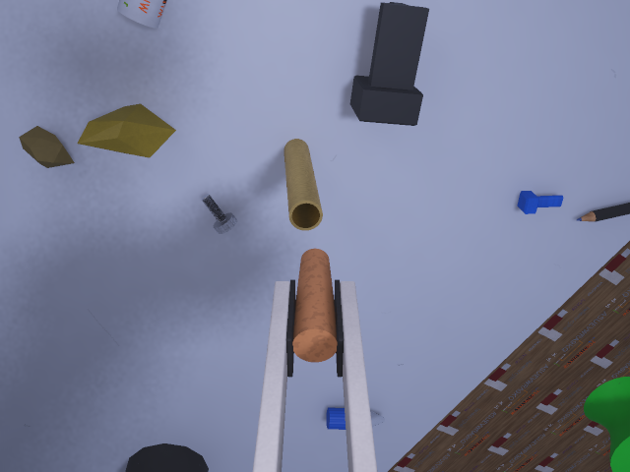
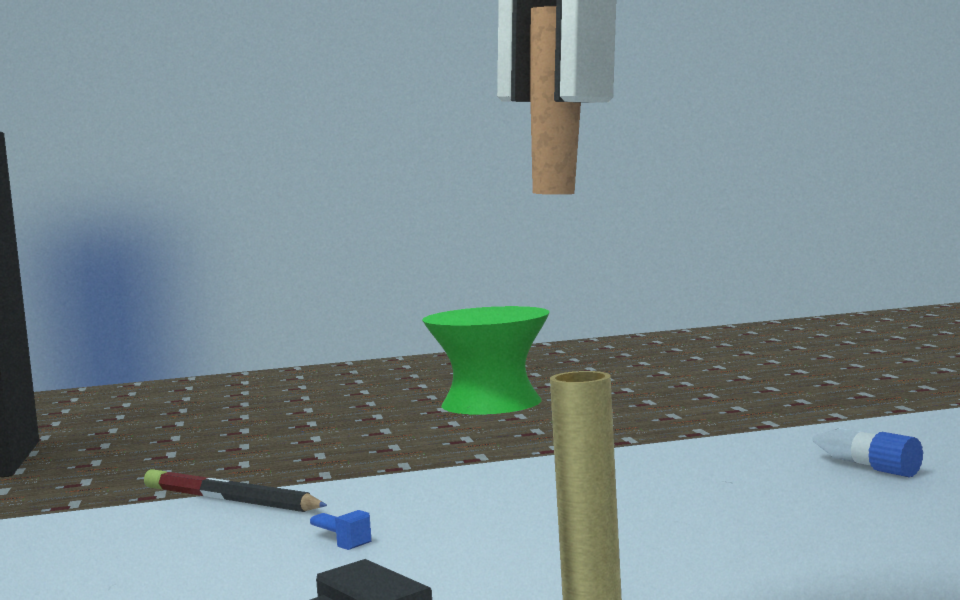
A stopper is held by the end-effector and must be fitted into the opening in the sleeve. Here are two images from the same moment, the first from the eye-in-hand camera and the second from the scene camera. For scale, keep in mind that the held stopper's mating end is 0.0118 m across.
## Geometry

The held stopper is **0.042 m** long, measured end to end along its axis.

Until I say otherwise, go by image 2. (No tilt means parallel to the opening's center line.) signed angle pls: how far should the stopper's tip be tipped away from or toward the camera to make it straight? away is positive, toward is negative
-2°
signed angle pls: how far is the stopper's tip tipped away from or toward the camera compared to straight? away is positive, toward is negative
+2°
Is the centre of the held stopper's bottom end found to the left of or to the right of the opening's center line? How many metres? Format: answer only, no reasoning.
left, 0.0040 m
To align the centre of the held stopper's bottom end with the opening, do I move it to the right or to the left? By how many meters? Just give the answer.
right, 0.0040 m
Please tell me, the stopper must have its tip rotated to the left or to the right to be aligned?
To the right.
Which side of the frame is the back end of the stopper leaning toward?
Right
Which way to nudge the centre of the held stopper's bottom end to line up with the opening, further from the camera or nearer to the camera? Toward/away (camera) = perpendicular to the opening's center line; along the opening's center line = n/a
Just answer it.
further
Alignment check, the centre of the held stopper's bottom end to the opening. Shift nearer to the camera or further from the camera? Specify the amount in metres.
further, 0.0042 m
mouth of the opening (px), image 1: (305, 215)
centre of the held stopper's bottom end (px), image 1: (315, 260)
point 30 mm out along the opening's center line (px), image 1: (311, 251)
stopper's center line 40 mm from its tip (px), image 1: (315, 340)
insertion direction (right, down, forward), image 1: [-0.08, -0.49, 0.87]
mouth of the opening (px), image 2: (580, 376)
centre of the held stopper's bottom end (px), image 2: (553, 193)
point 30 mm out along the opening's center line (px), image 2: (573, 255)
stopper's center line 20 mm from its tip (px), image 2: (555, 107)
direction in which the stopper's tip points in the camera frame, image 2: [-0.01, 0.99, 0.16]
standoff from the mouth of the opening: 0.0453 m
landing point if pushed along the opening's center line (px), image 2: (563, 381)
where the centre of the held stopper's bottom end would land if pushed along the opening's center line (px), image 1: (306, 204)
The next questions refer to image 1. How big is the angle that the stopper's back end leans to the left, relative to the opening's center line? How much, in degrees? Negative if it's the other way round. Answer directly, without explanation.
+5
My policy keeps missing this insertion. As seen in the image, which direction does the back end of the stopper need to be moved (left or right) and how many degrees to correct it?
Right, 5 degrees
